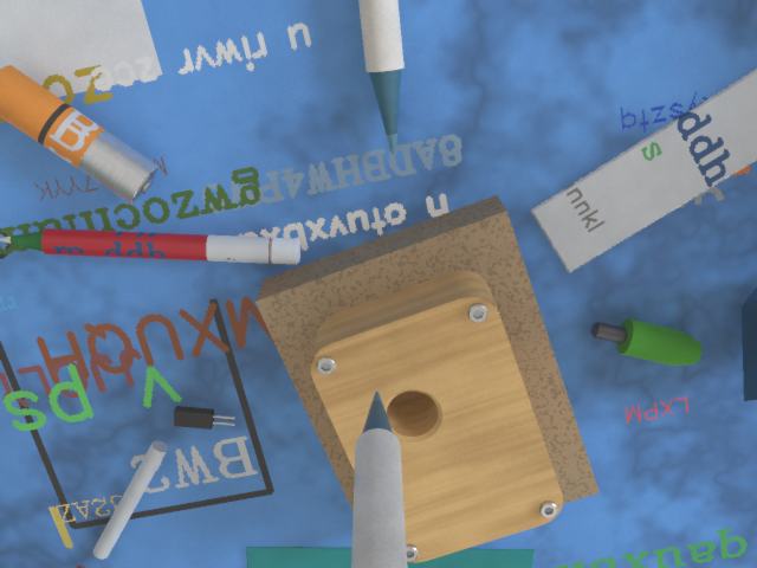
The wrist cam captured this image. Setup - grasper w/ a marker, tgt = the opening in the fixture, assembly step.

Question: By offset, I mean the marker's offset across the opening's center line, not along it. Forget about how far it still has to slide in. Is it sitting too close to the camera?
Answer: Yes
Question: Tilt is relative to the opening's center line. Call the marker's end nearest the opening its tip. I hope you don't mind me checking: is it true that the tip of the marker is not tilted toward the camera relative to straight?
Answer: No
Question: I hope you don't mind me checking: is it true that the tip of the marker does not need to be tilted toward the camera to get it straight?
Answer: Yes
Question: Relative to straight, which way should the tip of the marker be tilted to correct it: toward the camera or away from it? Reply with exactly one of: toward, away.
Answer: away
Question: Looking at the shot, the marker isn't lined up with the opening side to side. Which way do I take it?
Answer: Right
